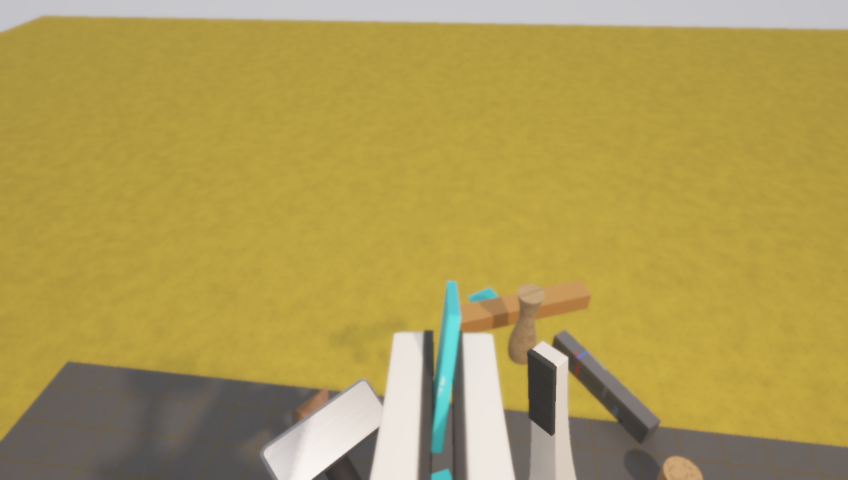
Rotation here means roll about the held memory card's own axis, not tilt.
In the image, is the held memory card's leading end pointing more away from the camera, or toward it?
Away

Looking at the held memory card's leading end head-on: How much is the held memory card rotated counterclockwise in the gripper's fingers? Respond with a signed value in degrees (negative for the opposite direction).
7

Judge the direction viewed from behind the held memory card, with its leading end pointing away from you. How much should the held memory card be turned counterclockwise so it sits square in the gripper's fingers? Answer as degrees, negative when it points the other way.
7

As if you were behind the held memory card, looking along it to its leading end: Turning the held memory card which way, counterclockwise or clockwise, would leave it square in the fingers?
Counterclockwise
